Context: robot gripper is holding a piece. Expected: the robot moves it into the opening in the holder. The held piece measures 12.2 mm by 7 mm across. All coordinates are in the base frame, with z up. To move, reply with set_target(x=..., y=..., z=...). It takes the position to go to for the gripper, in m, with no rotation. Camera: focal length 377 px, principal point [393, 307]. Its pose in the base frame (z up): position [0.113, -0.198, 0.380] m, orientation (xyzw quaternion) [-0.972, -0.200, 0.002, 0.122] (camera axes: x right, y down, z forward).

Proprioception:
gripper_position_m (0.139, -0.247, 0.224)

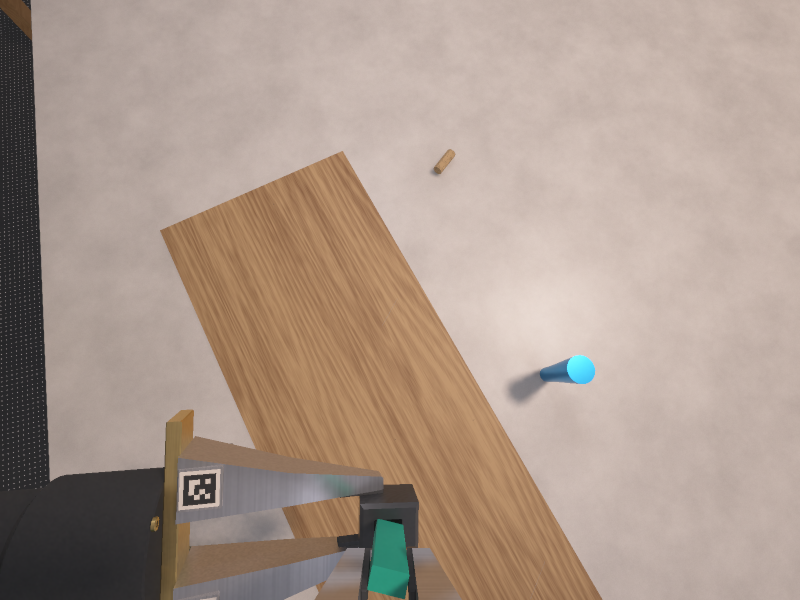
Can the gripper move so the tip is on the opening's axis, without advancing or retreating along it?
set_target(x=0.139, y=-0.247, z=0.224)
